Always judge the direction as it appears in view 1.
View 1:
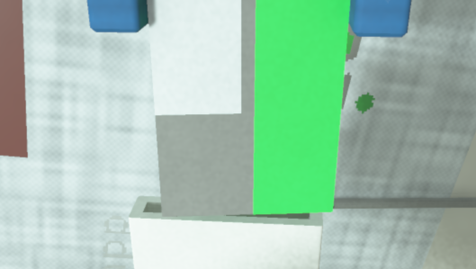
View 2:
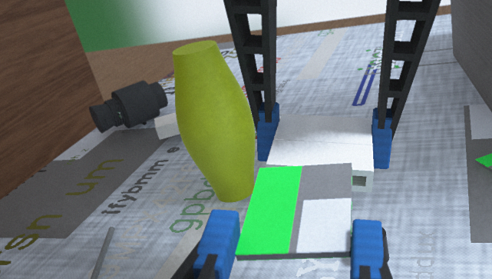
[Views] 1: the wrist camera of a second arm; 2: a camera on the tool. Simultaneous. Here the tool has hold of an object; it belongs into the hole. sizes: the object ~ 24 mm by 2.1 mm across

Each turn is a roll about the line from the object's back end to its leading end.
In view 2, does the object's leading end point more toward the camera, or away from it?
away
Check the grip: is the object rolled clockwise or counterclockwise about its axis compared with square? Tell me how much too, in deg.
8° counterclockwise
